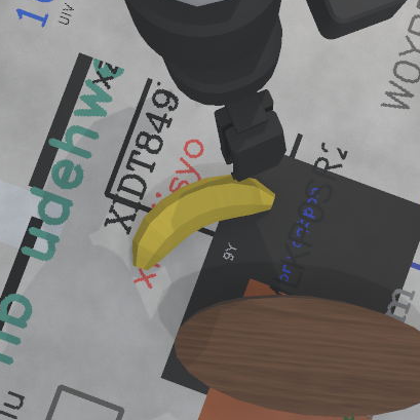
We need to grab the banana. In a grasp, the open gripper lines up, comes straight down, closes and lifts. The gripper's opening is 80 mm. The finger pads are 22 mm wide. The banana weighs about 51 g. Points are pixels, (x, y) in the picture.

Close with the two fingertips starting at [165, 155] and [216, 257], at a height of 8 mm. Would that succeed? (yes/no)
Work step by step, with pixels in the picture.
Way in: clear.
The fingers overlap it by 19 mm from their tips.
Width at the pads: 32 mm
Once gripped, the pads press on it head-on.
Weight: about 51 g
Center of mass: [195, 213], 4 mm horizontally from the middle of where it's gripped
The pads can hold that.
Answer: yes
